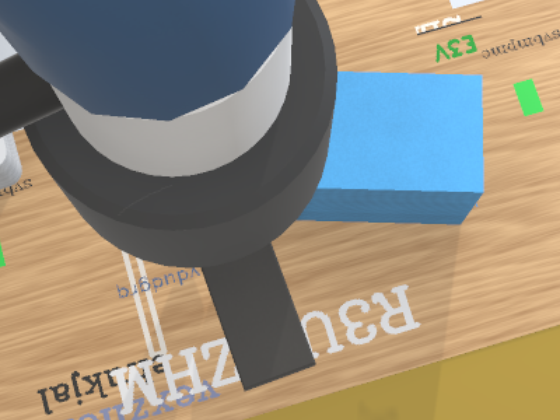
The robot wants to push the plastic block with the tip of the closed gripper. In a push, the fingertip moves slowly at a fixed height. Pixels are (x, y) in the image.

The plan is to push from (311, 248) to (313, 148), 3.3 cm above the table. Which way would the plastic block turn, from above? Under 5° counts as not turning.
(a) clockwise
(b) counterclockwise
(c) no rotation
a
